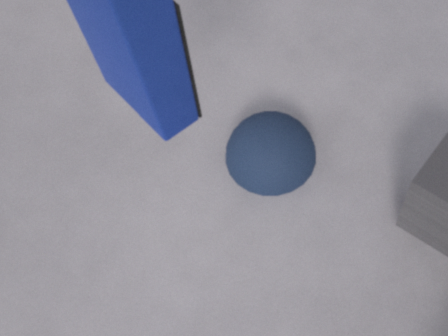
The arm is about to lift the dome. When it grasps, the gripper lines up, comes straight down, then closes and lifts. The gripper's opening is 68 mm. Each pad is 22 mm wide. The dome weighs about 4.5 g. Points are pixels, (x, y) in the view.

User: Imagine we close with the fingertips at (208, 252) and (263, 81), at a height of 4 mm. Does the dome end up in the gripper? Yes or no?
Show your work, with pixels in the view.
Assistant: Way in: clear.
The fingers overlap it by 11 mm from their tips.
Width at the pads: 28 mm
Once gripped, the pads press on it about 15° from head-on.
Weight: about 4.5 g
Center of mass: (270, 147), 6 mm horizontally from the middle of where it's gripped
The pads can hold that.
Answer: Yes
